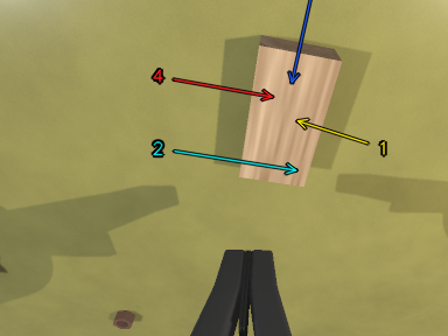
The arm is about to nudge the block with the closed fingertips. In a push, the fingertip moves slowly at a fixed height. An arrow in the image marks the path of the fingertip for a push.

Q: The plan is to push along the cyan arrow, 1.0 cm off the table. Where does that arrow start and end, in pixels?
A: From (174, 151) to (295, 170)

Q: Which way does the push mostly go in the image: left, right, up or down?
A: right

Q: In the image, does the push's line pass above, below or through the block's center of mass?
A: Below it

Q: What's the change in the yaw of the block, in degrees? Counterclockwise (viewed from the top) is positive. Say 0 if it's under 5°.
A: 51
